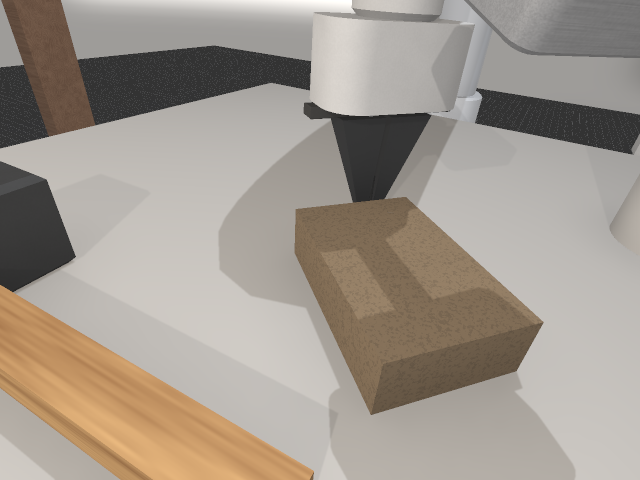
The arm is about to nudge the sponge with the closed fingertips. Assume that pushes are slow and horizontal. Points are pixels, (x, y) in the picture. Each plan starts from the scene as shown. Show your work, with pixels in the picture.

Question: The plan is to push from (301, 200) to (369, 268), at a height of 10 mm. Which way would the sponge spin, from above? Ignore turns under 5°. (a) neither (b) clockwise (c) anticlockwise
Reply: Center of mass: (392, 280)
Looking along the push, its line passes 2 mm right of the center of mass.
That leaves almost no lever to turn it.
Answer: a

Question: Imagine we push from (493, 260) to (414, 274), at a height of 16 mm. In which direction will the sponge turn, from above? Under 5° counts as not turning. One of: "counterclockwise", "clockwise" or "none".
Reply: Center of mass: (392, 280)
The line of the push goes through the center of mass.
That leaves almost no lever to turn it.
Answer: none

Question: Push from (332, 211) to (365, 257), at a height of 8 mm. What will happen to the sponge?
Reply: Center of mass: (392, 280)
The line of the push goes through the center of mass.
That leaves almost no lever to turn it.
Answer: It slides along with almost no turn.

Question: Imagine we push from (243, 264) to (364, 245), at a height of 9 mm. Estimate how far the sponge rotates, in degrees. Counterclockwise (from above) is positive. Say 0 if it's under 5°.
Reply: Center of mass: (392, 280)
Looking along the push, its line passes 38 mm left of the center of mass.
Pushing on the left turns it clockwise.
Answer: -34

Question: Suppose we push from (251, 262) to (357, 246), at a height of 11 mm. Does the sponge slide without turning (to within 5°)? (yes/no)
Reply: Center of mass: (392, 280)
Looking along the push, its line passes 35 mm left of the center of mass.
Pushing on the left turns it clockwise.
Answer: no

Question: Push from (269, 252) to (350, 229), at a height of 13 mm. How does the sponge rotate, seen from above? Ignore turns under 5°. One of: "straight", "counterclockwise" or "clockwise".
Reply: Center of mass: (392, 280)
Looking along the push, its line passes 49 mm left of the center of mass.
Pushing on the left turns it clockwise.
Answer: clockwise
